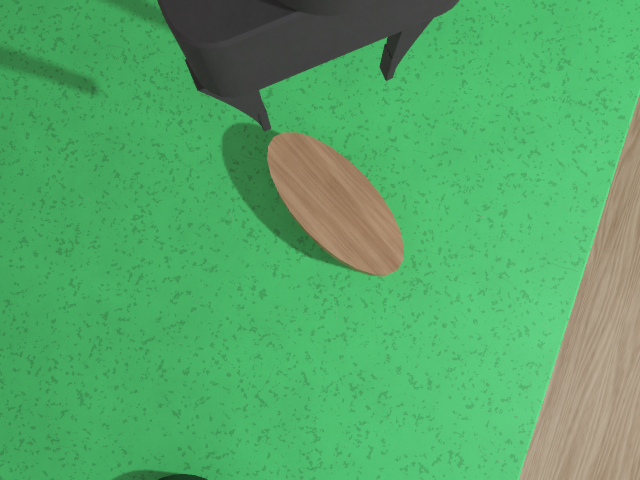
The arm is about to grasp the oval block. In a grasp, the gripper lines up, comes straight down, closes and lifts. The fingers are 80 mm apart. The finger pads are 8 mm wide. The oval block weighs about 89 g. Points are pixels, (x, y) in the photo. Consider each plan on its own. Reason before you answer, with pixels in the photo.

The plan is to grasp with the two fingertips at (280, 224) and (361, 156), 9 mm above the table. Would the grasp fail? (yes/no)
Way in: clear.
The fingers overlap it by 15 mm from their tips.
Width at the pads: 56 mm
Once gripped, the pads press on it head-on.
Weight: about 89 g
Center of mass: (334, 205), 16 mm horizontally from the middle of where it's gripped
The pads can hold that.
Answer: no

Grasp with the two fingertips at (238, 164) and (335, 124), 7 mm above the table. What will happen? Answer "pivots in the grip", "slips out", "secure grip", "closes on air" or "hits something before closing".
Way in: clear.
The fingers overlap it by 18 mm from their tips.
They meet a corner or a slope.
That's too steep for friction to hold.
Answer: slips out

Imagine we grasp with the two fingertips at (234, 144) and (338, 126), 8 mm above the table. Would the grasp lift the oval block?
Way in: clear.
The fingers overlap it by 16 mm from their tips.
They only catch its edge, so the first finger pushes it aside.
Answer: No.

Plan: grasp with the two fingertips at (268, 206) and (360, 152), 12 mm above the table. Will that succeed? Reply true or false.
Way in: clear.
The fingers overlap it by 13 mm from their tips.
Width at the pads: 56 mm
Once gripped, the pads press on it about 5° from head-on.
Weight: about 89 g
Center of mass: (334, 205), 25 mm horizontally from the middle of where it's gripped
The pads can hold that.
Answer: true

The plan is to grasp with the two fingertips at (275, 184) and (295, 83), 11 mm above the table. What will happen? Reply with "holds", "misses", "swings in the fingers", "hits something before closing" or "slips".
Way in: a finger hits the oval block at (279, 188).
Answer: hits something before closing
